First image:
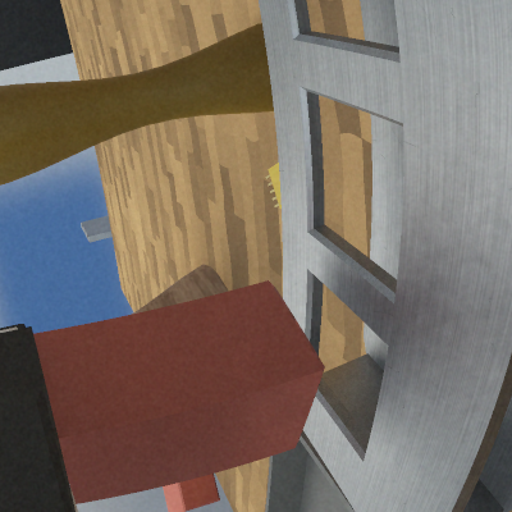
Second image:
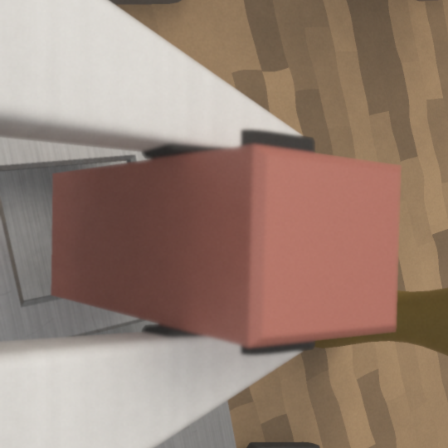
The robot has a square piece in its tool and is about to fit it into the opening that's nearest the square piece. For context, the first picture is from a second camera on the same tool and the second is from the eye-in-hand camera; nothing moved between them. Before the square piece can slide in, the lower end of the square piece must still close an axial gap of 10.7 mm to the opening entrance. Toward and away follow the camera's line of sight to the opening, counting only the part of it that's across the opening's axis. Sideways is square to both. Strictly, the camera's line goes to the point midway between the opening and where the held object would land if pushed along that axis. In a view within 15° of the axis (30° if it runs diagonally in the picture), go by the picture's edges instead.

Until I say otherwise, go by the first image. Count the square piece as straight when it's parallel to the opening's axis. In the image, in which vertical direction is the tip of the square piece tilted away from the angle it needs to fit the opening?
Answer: Down

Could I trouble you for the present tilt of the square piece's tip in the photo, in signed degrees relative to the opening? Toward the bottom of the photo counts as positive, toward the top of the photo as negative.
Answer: +2.8°

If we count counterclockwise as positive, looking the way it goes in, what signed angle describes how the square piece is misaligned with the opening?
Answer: -11.0°

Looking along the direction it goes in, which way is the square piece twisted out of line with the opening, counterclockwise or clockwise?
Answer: It's twisted 11.0° clockwise out of line.
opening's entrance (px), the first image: (338, 364)
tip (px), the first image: (289, 363)
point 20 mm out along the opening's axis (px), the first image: (253, 397)
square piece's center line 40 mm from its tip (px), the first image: (97, 413)
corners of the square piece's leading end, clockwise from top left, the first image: (275, 287), (325, 367), (299, 438), (261, 360)
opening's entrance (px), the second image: (81, 226)
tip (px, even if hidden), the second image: (112, 236)
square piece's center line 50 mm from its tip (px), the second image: (227, 242)
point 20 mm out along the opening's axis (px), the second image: (112, 223)
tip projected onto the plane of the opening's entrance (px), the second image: (96, 237)
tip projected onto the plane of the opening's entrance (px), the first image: (333, 346)
